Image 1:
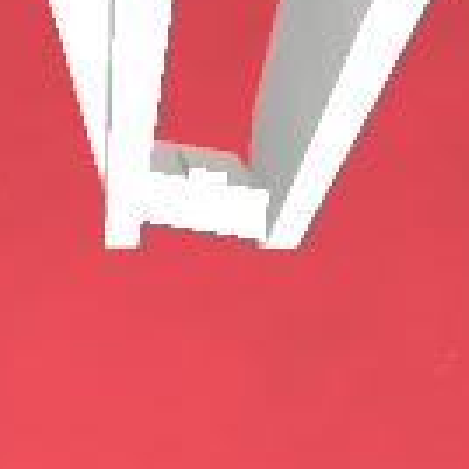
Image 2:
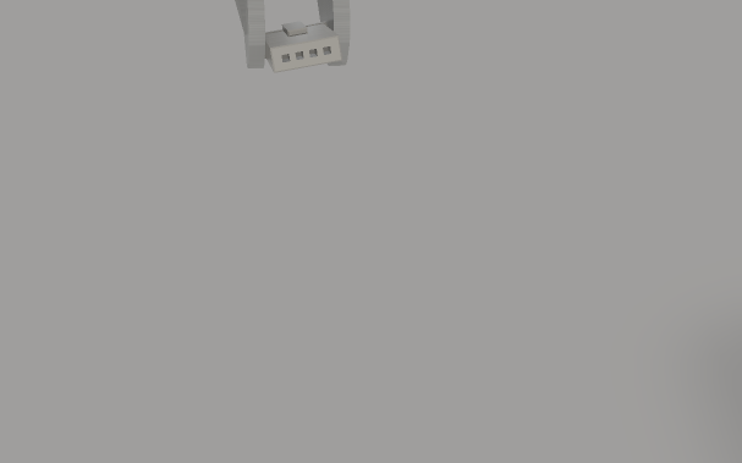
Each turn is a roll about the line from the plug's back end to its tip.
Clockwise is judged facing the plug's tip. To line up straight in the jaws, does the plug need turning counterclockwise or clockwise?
clockwise
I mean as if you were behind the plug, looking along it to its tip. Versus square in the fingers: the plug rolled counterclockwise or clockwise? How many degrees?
clockwise, 9°
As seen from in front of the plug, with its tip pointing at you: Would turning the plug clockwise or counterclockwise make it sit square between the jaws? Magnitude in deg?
clockwise, 9°
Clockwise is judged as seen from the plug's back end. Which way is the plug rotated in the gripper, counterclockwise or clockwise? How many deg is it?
clockwise, 9°
